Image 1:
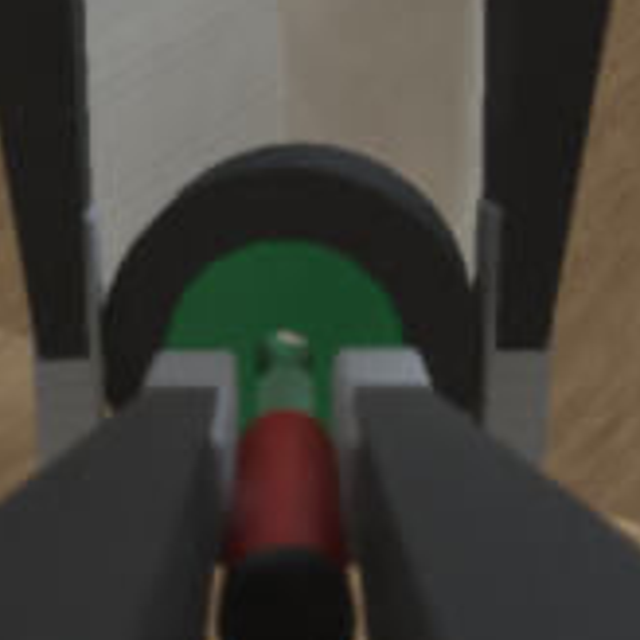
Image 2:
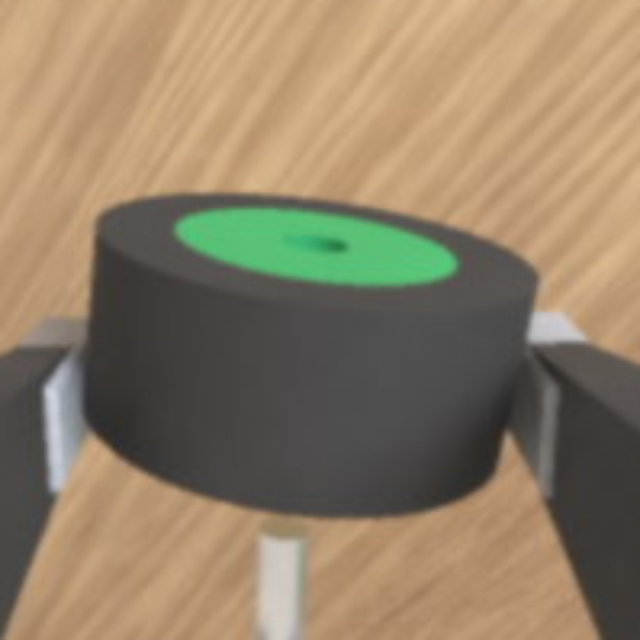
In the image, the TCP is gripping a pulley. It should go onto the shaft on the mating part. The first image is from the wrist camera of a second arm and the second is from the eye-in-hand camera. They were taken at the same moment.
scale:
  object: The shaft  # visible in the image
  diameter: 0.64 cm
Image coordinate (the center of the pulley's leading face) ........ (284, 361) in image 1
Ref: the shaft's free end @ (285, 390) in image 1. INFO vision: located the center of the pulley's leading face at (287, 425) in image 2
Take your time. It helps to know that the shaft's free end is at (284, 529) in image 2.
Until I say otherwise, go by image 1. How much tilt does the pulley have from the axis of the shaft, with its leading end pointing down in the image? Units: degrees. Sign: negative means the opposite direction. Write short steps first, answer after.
Leading end at (284, 361)
20 mm back along its center line: (296, 321)
If it were straight, that would be at (284, 327)
The difference has a component of 6.6 px up in the image
At about 7.05 px/mm, that's 6.6 / 7.05 = 0.9 mm
Its tail end leans asin(0.9 / 20) = 3° that way, so its leading end points down in the image
So: +3
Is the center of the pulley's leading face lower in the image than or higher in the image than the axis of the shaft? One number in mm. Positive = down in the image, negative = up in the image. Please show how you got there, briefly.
Leading end at (284, 361), shaft at (285, 390)
Gap along the axis ≈ 13.4 mm
Pushed straight on, it lands at (284, 387)
Its miss has a component of 2.4 px up in the image
Scale that way ≈ 8.22 px/mm
Offset = 2.4 / 8.22 = 0.3 mm
So: -0.3
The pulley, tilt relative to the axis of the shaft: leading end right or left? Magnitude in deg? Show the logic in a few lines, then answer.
Leading end at (284, 361)
20 mm back along its center line: (296, 321)
If it were straight, that would be at (284, 327)
The difference has a component of 12.5 px right
At about 7.17 px/mm, that's 12.5 / 7.17 = 1.7 mm
Its tail end leans asin(1.7 / 20) = 5° that way, so its leading end points left
So: Left, 5°
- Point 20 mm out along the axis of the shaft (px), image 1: (285, 351)
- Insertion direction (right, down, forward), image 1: [-0.07, 0.33, -0.94]
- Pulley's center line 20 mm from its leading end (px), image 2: (312, 259)
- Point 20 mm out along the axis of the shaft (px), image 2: (292, 371)
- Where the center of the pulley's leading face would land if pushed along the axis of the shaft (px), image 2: (282, 530)
